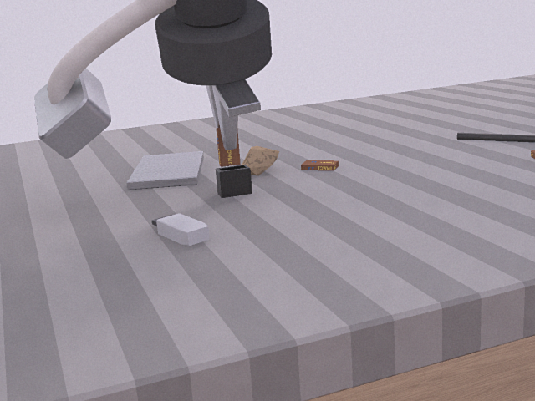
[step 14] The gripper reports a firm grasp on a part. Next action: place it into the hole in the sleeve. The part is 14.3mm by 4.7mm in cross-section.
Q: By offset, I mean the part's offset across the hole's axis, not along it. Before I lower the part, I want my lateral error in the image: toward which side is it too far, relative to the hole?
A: The left.
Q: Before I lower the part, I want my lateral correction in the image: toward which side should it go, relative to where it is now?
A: The right.
